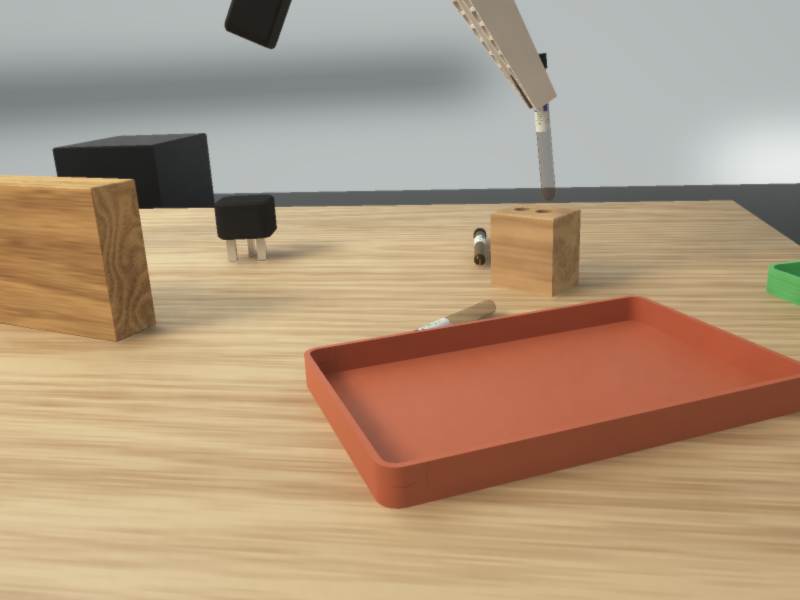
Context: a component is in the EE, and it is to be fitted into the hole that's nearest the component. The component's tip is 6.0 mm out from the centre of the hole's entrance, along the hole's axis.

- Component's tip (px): (549, 201)
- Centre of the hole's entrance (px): (544, 211)
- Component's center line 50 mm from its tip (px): (542, 115)
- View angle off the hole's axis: 79°
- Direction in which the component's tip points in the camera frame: [0.14, 0.94, 0.31]
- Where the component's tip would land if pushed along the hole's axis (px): (549, 211)
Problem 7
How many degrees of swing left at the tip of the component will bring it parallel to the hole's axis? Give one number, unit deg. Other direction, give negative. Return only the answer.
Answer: 5
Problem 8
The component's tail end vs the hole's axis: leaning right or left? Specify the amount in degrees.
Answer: Left, 5°
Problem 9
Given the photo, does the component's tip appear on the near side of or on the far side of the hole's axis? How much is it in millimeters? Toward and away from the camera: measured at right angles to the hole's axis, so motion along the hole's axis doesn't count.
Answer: Can't tell exactly from this view: probably between 5.0 mm to the near side and 9.0 mm to the far side. I'd look again from closer, or from another side.
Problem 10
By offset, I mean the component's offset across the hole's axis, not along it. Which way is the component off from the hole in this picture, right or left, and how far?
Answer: Right, 2.9 mm
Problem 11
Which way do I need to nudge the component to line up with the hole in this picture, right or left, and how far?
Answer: Left, 2.9 mm
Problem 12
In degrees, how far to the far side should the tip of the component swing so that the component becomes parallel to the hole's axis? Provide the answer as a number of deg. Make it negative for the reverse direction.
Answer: -2
